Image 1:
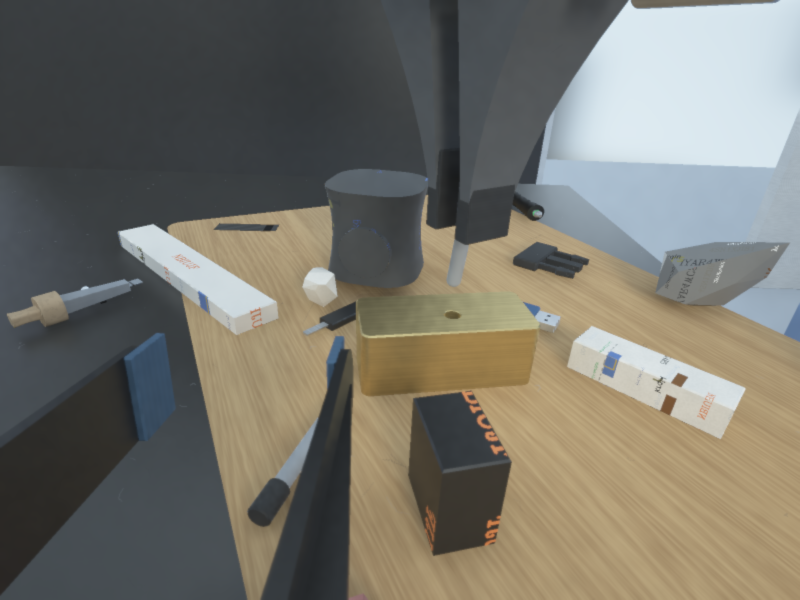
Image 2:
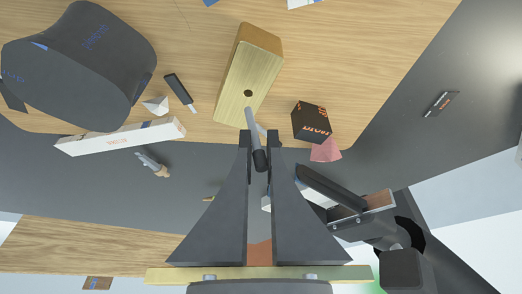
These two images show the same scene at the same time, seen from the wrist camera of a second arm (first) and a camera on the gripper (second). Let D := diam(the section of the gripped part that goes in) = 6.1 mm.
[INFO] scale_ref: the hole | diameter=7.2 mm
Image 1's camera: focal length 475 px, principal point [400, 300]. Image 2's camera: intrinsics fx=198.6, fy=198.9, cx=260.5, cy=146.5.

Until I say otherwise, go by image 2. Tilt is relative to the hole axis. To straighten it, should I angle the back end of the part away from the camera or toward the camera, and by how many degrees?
Toward the camera, 2 degrees
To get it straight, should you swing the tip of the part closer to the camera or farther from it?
farther
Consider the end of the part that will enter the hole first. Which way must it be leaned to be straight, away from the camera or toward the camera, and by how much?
Away from the camera, 2°
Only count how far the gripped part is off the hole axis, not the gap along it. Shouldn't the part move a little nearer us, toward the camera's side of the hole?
Yes
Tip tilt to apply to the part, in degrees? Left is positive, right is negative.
-12°
